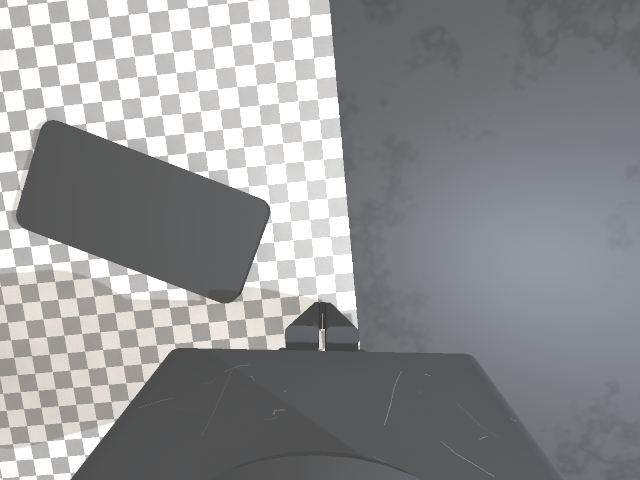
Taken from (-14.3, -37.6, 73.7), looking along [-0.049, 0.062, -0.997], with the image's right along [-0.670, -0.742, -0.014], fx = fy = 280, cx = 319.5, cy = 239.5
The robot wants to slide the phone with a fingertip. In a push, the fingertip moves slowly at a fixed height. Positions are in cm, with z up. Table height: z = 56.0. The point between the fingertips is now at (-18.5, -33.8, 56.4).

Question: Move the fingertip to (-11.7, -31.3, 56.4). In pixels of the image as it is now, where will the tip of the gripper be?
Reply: (219, 254)

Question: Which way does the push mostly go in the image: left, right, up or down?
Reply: left

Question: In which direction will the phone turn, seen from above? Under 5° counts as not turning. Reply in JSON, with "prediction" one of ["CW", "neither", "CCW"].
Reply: {"prediction": "neither"}
